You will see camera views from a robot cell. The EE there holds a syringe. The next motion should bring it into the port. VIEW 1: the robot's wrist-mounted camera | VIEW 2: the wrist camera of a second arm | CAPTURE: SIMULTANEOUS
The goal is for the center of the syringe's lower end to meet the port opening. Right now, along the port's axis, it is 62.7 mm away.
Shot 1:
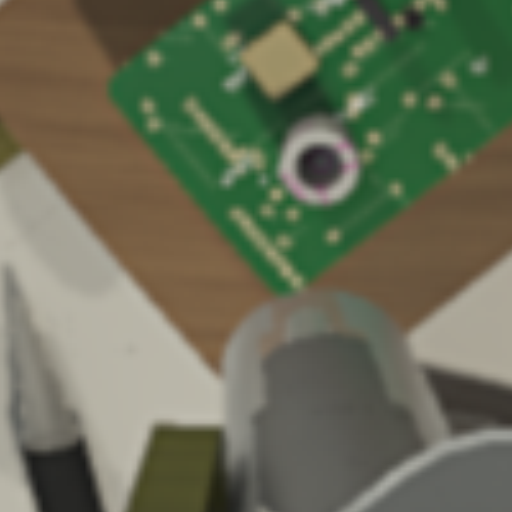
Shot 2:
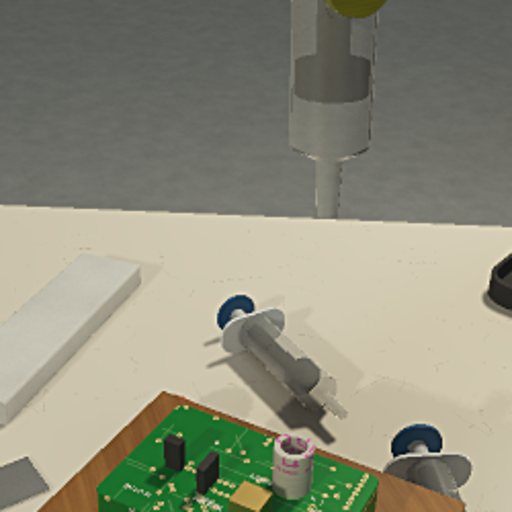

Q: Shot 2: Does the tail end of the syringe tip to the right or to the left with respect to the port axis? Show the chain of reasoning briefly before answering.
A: Tip at (327,215)
30 mm back along its center line: (332,71)
If it were straight, that would be at (337,74)
The difference has a component of 5.8 px to the left
At about 5.2 px/mm, that's 5.8 / 5.2 = 1.1 mm
Its tail end leans asin(1.1 / 30) = 2° that way, so its tip points to the right
So: left
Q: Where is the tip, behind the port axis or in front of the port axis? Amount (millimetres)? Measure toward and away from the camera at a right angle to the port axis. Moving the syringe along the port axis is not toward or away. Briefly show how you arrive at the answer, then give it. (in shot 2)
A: Tip at (327,215), port at (294,445)
Gap along the axis ≈ 62.7 mm
Pushed straight in, it lands at (310,443)
Its miss has a component of 3.9 px away from the viewer
Scale that way ≈ 2.7 px/mm
Offset = 3.9 / 2.7 = 1.4 mm
So: behind, 1.4 mm
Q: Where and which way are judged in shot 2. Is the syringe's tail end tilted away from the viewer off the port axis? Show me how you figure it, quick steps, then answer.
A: Tip at (327,215)
30 mm back along its center line: (332,71)
If it were straight, that would be at (337,74)
The difference has a component of 3.3 px away from the viewer
At about 1.64 px/mm, that's 3.3 / 1.64 = 2.0 mm
Its tail end leans asin(2.0 / 30) = 4° that way, so its tip points toward the viewer
So: yes
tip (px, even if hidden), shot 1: (308,329)
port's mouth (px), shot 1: (319,167)
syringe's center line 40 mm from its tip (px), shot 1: (345,487)
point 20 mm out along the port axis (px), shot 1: (317,197)
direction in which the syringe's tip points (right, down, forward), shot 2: [0.00, 0.88, 0.48]
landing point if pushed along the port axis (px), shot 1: (315,197)
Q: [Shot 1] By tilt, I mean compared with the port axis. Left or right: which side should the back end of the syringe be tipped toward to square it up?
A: Left
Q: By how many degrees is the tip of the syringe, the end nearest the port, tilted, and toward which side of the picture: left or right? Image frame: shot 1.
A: 4° to the left
